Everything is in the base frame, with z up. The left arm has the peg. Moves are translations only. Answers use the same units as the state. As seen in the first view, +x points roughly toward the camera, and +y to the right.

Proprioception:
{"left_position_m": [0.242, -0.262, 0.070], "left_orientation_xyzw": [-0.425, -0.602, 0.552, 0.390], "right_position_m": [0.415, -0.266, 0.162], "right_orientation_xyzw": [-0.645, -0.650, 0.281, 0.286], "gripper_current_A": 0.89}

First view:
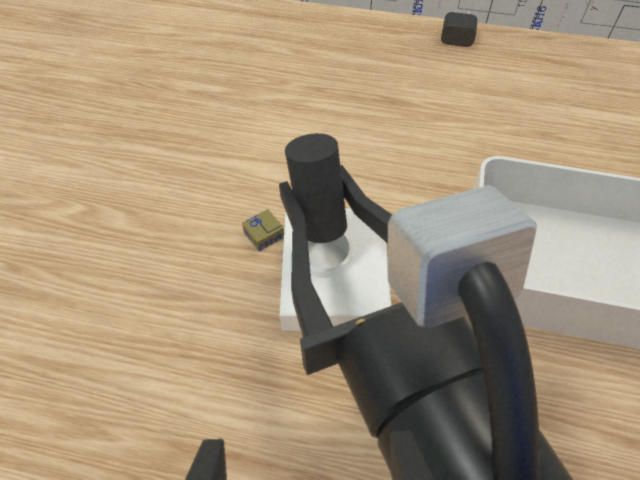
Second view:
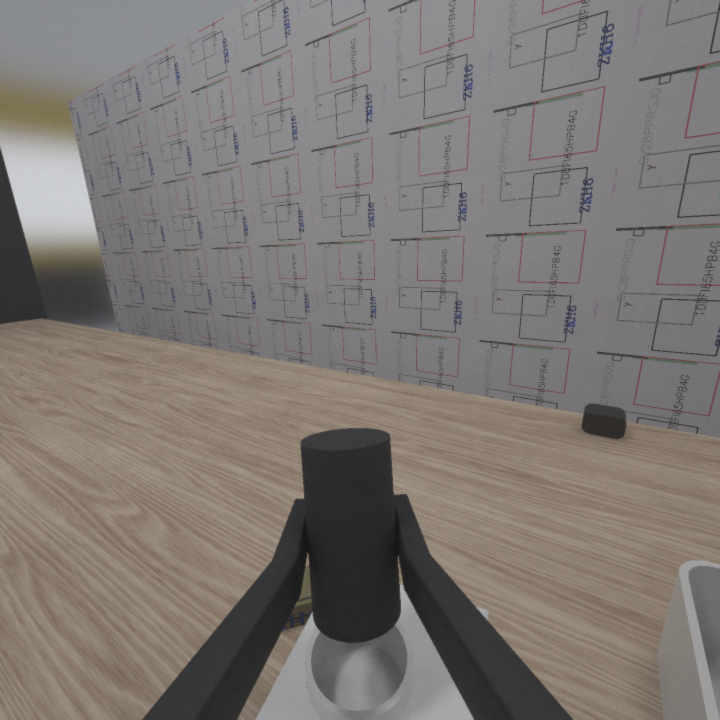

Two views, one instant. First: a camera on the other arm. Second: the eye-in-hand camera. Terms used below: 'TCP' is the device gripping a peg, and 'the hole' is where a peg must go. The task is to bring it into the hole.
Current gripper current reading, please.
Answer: 0.89 A
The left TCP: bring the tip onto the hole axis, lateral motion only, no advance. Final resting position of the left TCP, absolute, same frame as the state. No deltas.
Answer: [0.242, -0.262, 0.070]
